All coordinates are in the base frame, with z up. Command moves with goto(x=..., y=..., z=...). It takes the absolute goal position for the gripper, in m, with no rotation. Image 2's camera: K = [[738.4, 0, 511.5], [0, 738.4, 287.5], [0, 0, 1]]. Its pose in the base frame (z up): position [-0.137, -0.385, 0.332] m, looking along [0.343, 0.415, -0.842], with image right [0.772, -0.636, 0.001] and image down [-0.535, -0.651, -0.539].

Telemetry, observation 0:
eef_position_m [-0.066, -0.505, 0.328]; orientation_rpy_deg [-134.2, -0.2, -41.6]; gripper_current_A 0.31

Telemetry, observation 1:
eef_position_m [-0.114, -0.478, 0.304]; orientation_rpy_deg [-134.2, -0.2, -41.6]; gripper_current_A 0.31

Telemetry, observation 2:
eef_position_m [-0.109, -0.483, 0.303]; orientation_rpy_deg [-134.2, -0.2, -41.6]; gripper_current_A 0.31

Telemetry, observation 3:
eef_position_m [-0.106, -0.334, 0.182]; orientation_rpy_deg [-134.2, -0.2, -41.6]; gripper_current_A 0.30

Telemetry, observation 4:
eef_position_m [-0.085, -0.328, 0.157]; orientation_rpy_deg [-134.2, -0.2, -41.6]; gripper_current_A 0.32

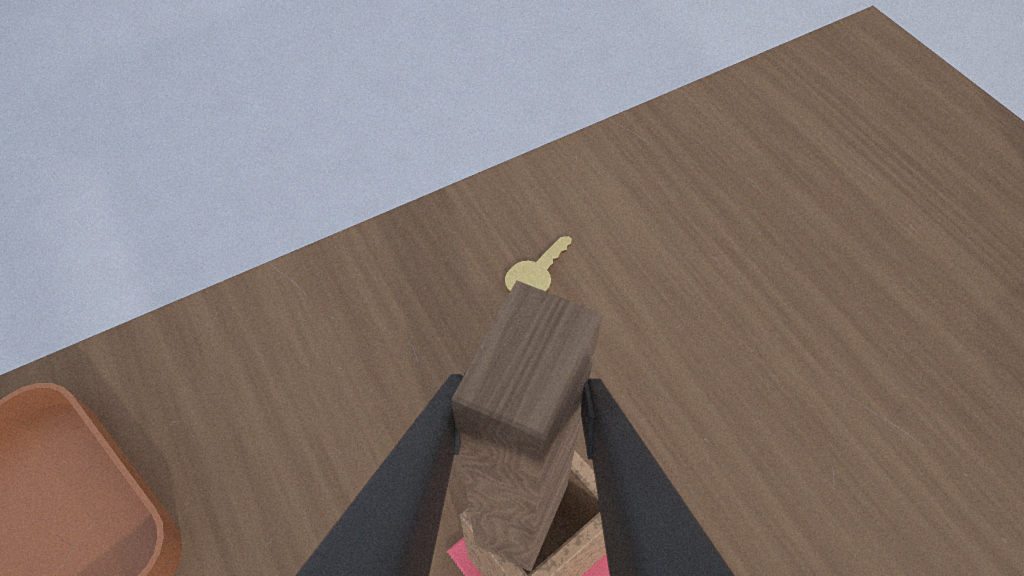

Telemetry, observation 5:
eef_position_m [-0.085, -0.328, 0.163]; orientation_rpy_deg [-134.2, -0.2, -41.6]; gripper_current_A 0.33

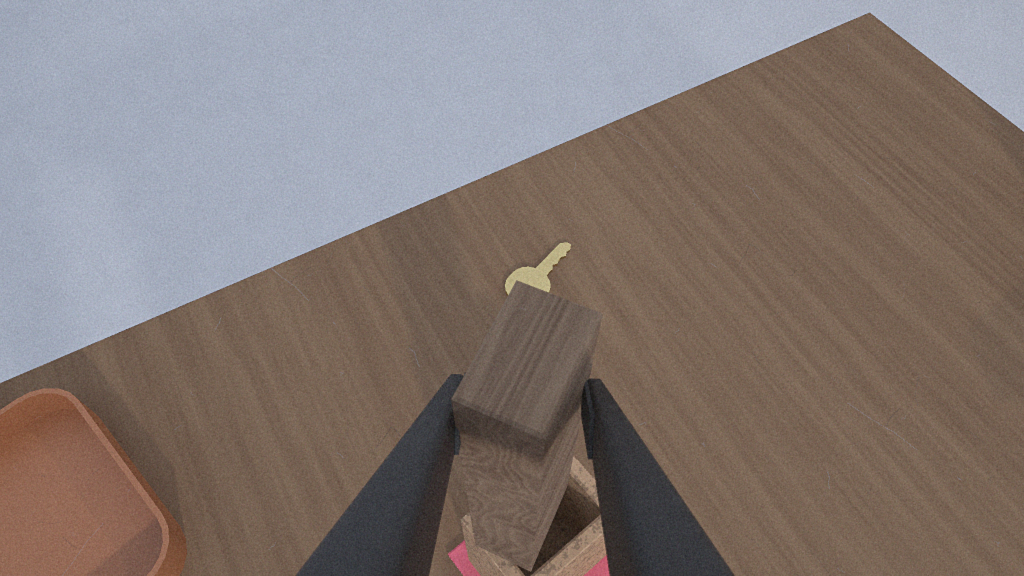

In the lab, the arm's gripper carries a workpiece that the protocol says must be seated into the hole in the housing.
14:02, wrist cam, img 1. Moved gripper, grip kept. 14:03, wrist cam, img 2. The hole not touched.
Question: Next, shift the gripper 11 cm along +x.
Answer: goto(x=0.025, y=-0.328, z=0.163)

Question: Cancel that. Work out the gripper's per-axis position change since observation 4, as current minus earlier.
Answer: [0.000, 0.000, 0.006]
